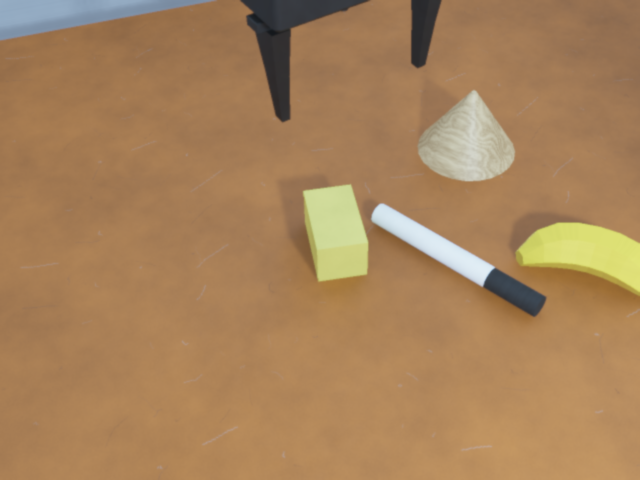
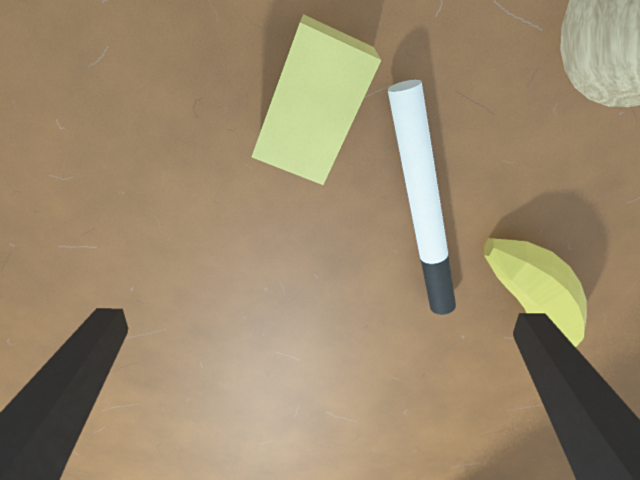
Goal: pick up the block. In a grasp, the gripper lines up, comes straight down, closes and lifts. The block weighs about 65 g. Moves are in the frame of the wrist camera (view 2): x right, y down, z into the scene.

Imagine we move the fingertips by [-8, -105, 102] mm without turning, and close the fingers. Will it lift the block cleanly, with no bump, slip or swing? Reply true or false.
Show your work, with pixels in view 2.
Open fingertips: [204, 52] and [401, 53]
Their height above the table: 7 mm
Way in: clear.
The fingers overlap it by 27 mm from their tips.
Width at the pads: 38 mm
Once gripped, the pads press on it about 5° from head-on.
Weight: about 65 g
Center of mass: [313, 101], 22 mm horizontally from the middle of where it's gripped
The pads can hold that.
Answer: true

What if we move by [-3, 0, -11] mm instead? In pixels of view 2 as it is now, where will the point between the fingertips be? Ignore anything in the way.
[305, 329]

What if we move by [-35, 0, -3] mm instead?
[165, 322]
